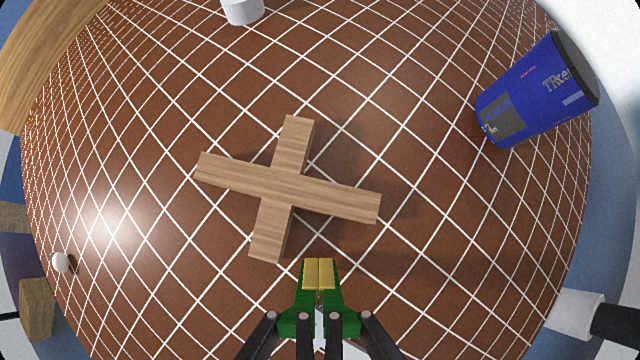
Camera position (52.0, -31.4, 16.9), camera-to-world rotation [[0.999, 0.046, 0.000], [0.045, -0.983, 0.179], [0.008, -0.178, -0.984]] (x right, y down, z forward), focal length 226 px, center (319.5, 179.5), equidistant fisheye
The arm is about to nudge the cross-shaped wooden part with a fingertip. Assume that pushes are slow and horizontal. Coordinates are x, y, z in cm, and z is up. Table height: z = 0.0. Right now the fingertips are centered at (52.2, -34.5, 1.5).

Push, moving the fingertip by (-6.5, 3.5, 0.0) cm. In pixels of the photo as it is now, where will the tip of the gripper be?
(230, 210)

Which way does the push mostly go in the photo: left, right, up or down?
left

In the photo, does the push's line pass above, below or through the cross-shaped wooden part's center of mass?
Below it

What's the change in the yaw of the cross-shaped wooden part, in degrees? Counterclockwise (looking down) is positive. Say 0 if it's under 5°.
-47
